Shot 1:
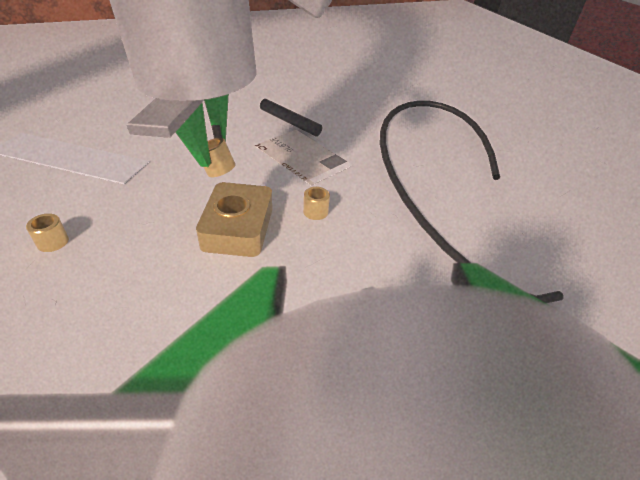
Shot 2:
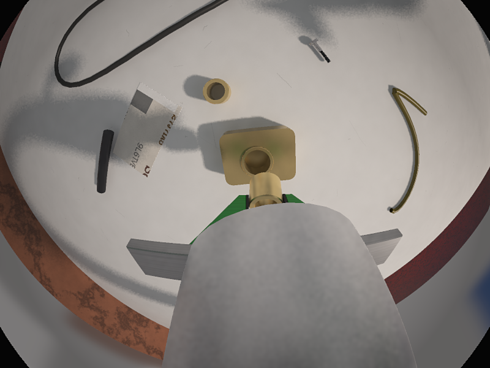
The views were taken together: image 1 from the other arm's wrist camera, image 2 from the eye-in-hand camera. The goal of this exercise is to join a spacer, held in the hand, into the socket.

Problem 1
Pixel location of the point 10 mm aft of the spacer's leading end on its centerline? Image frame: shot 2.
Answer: (265, 195)
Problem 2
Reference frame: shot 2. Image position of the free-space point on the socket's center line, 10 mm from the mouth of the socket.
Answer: (258, 167)
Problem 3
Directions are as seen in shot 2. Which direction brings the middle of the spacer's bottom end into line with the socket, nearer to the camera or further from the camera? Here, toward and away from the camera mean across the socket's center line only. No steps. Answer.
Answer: Nearer
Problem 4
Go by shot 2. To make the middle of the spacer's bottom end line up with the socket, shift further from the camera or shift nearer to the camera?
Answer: Nearer
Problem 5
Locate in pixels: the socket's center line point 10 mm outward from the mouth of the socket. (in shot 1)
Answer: (230, 193)
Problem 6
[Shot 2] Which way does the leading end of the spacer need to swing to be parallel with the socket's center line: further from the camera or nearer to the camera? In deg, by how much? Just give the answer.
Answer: Further, 19.4 degrees
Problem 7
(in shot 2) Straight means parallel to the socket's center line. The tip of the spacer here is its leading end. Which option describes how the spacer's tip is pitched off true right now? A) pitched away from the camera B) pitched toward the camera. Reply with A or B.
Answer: B
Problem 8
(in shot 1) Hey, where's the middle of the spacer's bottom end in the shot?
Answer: (221, 169)
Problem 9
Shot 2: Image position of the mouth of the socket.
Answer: (257, 162)
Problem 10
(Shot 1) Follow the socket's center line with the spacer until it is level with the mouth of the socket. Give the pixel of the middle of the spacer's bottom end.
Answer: (226, 206)
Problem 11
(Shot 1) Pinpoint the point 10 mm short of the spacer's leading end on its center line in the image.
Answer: (215, 156)
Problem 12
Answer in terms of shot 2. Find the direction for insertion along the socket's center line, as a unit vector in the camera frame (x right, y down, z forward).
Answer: [0.01, -0.44, 0.90]
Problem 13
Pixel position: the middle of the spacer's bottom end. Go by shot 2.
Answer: (265, 183)
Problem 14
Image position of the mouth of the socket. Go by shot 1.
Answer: (231, 204)
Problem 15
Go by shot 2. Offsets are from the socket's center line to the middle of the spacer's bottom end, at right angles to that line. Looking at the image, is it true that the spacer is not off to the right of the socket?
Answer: No
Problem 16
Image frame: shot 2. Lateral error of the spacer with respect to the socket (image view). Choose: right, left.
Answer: Right
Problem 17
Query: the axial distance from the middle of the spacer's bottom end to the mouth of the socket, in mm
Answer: 33 mm
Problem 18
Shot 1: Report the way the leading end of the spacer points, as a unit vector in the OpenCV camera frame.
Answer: [0.28, 0.77, 0.58]
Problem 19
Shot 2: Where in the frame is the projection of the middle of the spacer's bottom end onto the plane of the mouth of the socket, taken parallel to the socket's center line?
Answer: (261, 166)
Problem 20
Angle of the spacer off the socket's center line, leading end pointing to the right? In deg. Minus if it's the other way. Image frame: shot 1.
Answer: 17.5
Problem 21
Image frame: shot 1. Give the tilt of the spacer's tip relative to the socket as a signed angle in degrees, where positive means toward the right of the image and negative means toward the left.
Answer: +17.5°
